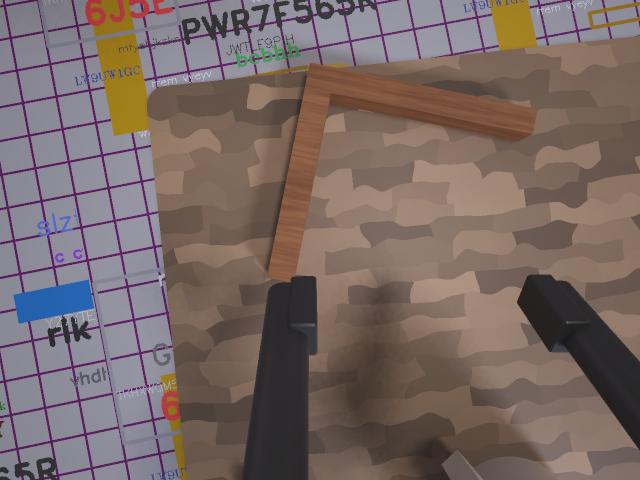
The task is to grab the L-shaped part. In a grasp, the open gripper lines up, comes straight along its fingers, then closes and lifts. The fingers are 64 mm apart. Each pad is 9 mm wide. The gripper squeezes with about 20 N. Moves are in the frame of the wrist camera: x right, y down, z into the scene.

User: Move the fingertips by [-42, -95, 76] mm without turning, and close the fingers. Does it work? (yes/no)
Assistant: no
